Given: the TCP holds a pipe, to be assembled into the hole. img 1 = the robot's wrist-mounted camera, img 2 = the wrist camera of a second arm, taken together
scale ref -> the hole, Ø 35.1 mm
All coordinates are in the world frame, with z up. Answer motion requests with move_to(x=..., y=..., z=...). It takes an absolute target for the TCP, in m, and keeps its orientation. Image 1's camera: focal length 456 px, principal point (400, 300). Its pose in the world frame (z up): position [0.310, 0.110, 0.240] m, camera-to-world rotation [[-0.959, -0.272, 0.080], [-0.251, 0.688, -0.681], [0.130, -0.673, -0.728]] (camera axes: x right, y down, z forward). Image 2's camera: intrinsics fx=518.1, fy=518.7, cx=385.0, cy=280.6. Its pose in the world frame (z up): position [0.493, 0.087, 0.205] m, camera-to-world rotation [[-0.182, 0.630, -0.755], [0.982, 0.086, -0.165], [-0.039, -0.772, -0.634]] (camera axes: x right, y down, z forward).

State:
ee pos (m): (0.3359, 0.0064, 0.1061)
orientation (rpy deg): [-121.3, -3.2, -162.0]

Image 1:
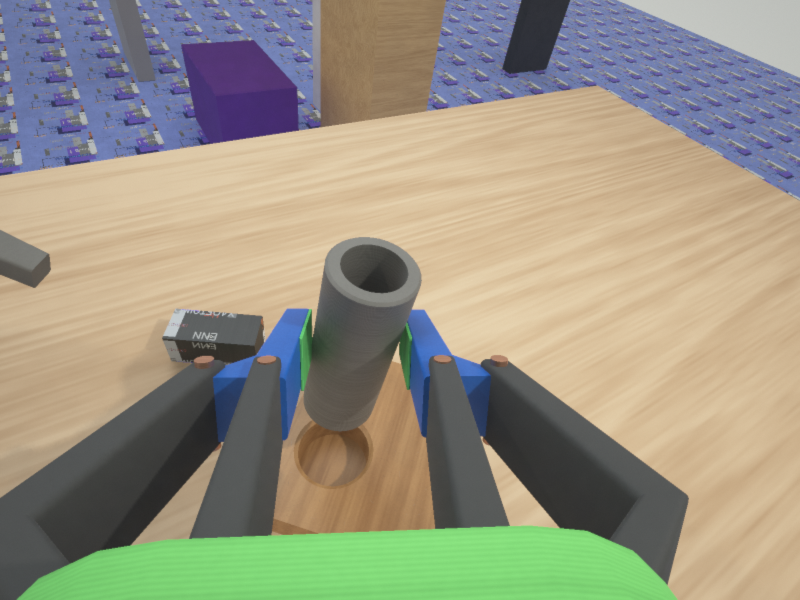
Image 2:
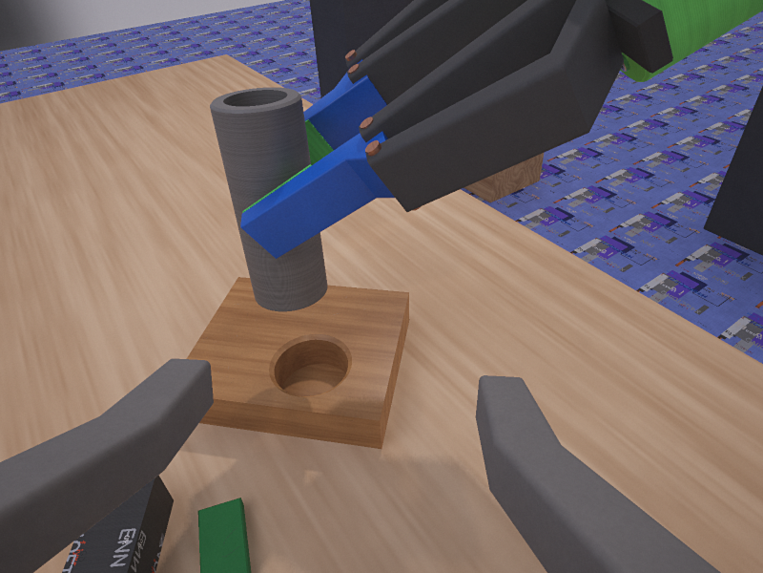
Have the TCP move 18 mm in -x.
move_to(x=0.3179, y=0.0064, z=0.1061)

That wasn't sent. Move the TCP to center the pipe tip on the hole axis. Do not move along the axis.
move_to(x=0.3362, y=0.0088, z=0.1061)
